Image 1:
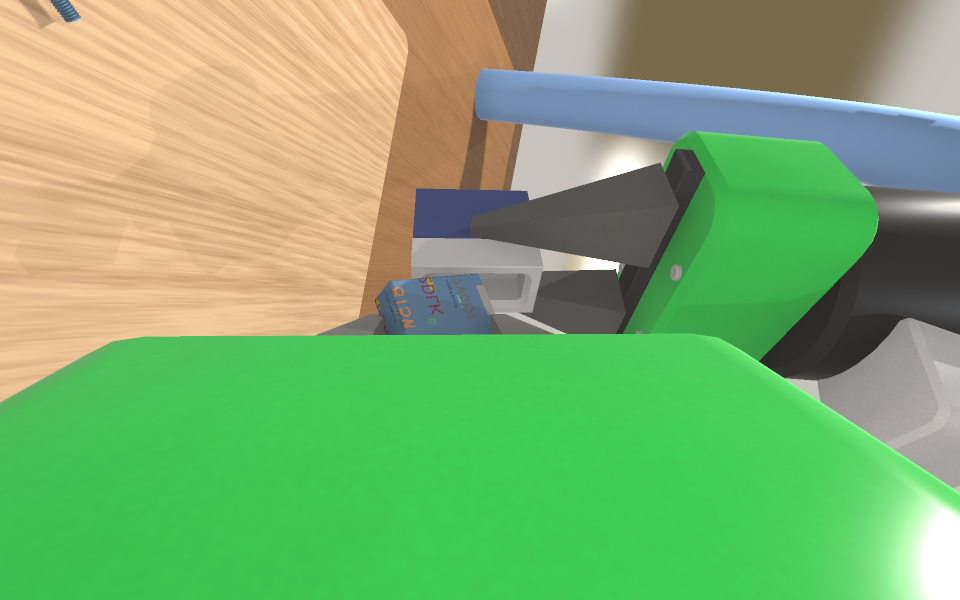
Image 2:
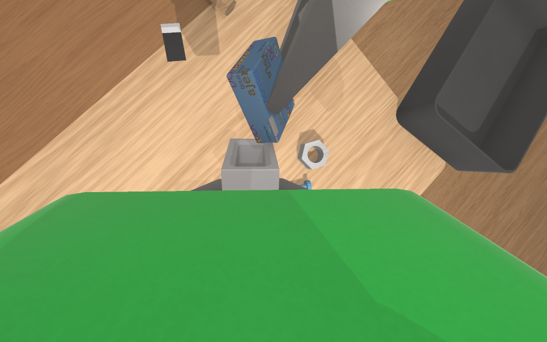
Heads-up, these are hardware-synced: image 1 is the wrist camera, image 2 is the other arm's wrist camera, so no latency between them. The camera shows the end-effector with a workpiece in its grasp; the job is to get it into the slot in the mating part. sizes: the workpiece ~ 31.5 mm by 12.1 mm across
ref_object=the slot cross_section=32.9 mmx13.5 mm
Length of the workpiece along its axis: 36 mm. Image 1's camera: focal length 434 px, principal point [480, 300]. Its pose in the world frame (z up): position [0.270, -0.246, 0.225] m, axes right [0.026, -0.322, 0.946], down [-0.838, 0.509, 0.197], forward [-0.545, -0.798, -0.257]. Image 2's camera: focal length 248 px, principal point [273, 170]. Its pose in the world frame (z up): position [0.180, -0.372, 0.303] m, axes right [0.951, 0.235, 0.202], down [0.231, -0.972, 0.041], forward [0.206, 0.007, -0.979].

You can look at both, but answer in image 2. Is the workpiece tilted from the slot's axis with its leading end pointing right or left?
right
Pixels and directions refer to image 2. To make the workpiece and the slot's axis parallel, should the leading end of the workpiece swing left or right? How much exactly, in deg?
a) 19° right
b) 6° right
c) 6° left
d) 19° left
d
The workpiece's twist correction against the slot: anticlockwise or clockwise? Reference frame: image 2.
The twist correction is anticlockwise.
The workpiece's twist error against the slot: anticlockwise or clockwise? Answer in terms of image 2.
The twist error is clockwise.
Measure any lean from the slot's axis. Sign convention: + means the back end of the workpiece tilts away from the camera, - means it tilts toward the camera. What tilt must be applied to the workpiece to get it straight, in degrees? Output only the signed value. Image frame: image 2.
+22
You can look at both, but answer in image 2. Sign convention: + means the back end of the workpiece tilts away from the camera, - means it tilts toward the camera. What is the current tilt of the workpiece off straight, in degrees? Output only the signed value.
-22
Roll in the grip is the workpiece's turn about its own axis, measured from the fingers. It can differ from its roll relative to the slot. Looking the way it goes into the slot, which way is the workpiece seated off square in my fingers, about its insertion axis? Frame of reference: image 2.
Clockwise
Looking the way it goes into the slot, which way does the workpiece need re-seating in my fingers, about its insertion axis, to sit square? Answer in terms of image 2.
Counterclockwise
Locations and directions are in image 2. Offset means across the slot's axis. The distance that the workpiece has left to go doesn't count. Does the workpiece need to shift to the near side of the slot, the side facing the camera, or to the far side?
near
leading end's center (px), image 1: [428, 285]
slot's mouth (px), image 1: [475, 291]
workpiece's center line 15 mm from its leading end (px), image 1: [445, 331]
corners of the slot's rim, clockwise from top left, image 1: [426, 277], [526, 277], [521, 304], [427, 304]
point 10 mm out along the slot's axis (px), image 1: [477, 314]
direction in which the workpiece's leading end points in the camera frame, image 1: [-0.36, -0.89, 0.29]
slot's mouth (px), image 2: [250, 151]
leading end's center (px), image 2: [276, 122]
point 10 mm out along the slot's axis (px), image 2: [250, 130]
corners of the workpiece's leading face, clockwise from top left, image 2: [276, 106], [294, 104], [277, 142], [257, 142]
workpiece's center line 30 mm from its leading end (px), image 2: [257, 68]
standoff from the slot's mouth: 10.2 mm
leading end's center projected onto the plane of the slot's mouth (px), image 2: [276, 141]
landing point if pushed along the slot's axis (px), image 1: [429, 262]
